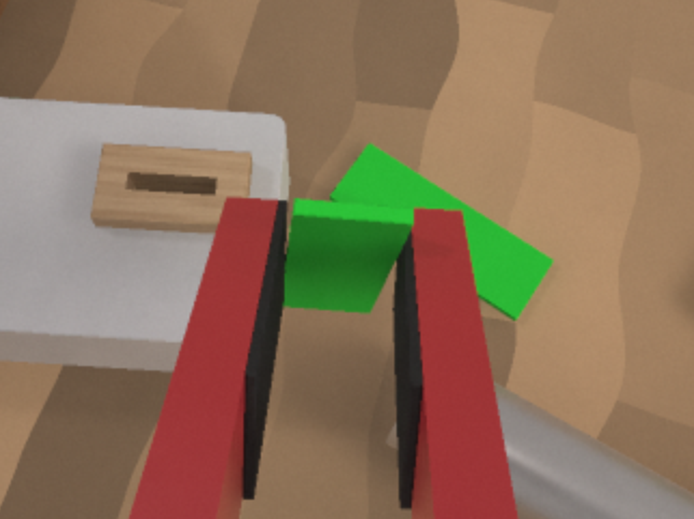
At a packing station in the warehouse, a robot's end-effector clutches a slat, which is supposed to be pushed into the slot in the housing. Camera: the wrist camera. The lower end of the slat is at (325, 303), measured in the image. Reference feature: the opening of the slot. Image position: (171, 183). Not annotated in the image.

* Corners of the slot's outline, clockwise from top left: (128, 172), (217, 177), (215, 195), (125, 189)
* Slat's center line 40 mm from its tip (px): (348, 228)
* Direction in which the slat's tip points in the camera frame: [-0.09, 0.41, 0.91]
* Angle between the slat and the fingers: 46°
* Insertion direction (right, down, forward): [-0.01, 0.41, 0.91]
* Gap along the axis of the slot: 7.1 mm
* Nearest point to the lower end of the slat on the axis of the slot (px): (166, 169)
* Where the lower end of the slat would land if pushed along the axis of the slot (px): (324, 314)

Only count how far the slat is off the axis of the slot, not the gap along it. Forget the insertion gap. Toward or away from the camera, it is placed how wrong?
Too much toward the camera

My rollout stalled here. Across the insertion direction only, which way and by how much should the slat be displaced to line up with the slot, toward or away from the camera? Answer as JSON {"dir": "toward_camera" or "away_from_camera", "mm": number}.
{"dir": "away_from_camera", "mm": 30.2}

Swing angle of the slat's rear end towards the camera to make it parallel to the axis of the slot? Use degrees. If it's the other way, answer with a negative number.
-1
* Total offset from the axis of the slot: 37.2 mm
